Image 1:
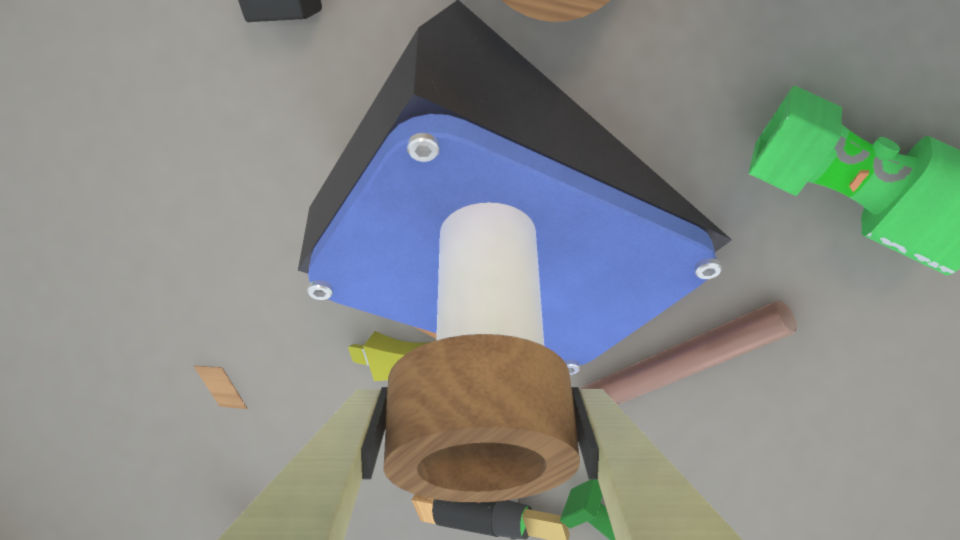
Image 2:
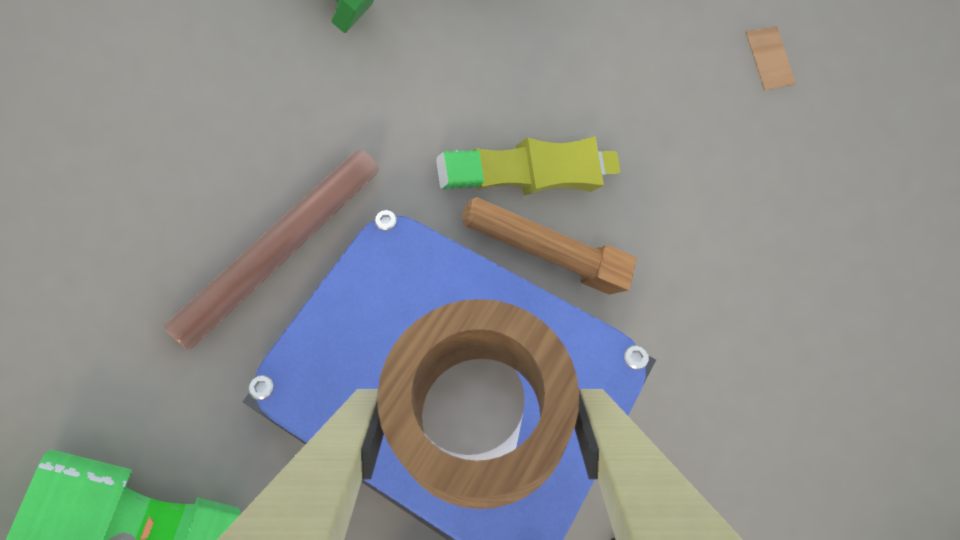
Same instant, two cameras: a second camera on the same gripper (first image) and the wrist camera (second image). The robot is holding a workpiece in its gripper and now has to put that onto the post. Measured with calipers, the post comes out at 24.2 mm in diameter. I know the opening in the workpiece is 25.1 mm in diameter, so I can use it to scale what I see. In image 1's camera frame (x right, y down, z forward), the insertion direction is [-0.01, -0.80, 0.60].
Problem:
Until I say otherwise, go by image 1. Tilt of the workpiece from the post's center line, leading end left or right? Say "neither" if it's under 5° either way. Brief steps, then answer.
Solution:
Leading end at (479, 381)
10 mm back along its center line: (480, 425)
If it were straight, that would be at (479, 425)
The difference has a component of 1.1 px right
At about 4.96 px/mm, that's 1.1 / 4.96 = 0.2 mm
Its rear end leans asin(0.2 / 10) = 1° that way, so its leading end points left
=> neither
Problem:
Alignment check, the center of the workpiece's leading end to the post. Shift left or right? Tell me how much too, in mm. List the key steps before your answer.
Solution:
Leading end at (479, 381), post at (490, 383)
Gap along the axis ≈ 1.6 mm
Pushed straight on, it lands at (478, 374)
Its miss has a component of 11.9 px left
Scale that way ≈ 4.68 px/mm
Offset = 11.9 / 4.68 = 2.5 mm
=> right, 2.5 mm
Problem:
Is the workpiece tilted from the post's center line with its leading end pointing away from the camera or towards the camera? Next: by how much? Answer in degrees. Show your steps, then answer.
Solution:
If it were straight, the workpiece would be seen about 62° from end-on
It's seen about 62° from end-on
Its rear end leans 62 - 62 = 0°
=> 0°
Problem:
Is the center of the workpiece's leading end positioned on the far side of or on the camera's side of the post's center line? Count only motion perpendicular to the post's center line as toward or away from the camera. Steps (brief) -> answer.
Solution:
Image 1: leading end at (479, 381), post at (490, 383)
Image 2: leading end at (480, 415), post at (469, 398)
Let g be the gap along the axis, d the offset away from image 1's camera, and s the offset to the right in image 1
s ≈ -2.5 mm
In image 1 it looks -0.5 mm out along the axis: 0.88 g + 0.47 d = -0.5
In image 2 it looks -3.8 mm out along the axis: 0.25 g + 0.97 d + 0.08 s = -3.8
Solving: g = 1.6 mm, d = -4.1 mm
=> camera's side
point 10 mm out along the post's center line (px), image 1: (491, 426)
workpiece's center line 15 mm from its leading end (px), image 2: (478, 397)
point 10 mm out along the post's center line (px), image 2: (467, 386)
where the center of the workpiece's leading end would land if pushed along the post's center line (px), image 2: (481, 417)
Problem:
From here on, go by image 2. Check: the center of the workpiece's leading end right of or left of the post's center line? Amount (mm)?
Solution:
right, 2.6 mm
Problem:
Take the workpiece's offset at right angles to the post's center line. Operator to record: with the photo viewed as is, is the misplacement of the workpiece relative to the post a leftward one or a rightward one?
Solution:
Rightward
